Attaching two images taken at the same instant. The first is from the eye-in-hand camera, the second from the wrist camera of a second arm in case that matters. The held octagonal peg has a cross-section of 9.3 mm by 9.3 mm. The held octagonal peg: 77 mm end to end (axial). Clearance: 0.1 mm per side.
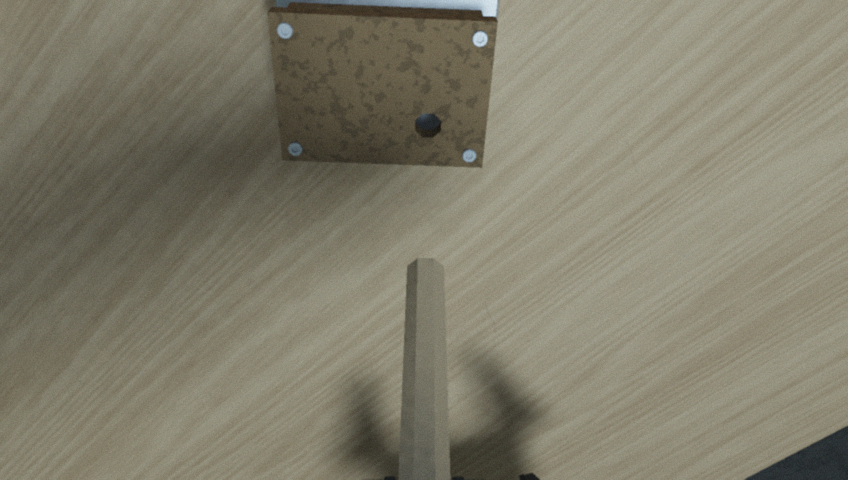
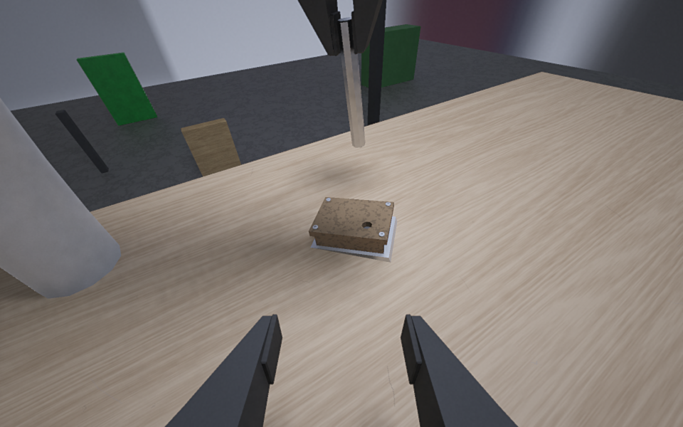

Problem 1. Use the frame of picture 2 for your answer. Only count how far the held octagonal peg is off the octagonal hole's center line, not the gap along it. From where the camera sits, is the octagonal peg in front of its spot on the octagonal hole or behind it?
in front

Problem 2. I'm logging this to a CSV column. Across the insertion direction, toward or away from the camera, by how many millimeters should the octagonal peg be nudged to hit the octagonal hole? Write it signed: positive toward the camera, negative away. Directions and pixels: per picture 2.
-1.3

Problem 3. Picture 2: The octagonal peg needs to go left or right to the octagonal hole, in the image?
Right

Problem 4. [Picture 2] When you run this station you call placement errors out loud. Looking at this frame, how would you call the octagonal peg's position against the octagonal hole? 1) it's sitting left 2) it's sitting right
1

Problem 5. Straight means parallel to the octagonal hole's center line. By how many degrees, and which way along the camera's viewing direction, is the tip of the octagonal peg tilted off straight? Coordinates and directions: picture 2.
4° away from the camera

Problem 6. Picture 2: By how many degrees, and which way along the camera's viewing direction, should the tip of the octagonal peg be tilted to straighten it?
4° toward the camera
